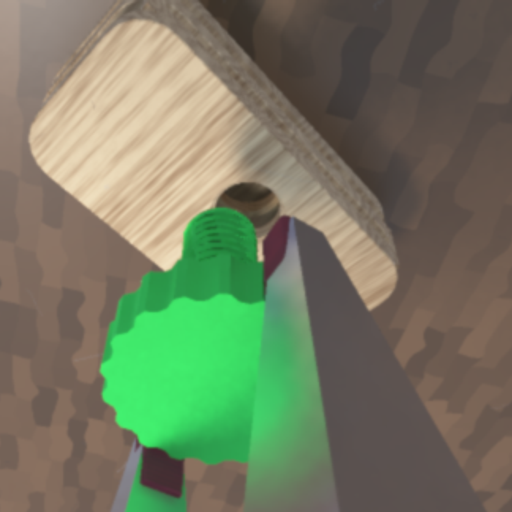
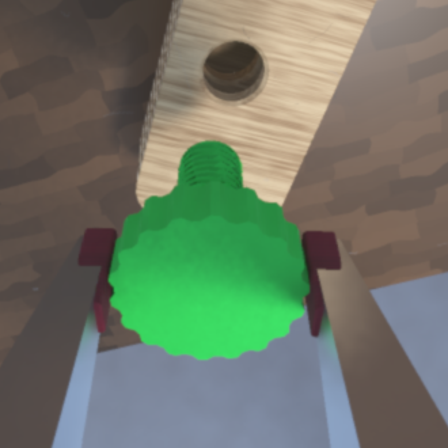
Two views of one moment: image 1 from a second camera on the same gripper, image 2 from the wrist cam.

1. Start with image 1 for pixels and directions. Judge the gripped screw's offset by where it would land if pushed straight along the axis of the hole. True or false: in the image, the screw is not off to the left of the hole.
False
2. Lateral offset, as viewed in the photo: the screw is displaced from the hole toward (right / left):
Left
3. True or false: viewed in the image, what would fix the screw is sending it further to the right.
True
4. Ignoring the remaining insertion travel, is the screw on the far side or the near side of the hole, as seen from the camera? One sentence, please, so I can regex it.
It is on the near side.
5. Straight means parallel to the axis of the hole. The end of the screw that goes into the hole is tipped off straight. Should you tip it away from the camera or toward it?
toward
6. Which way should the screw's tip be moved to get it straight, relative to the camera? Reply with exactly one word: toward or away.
toward
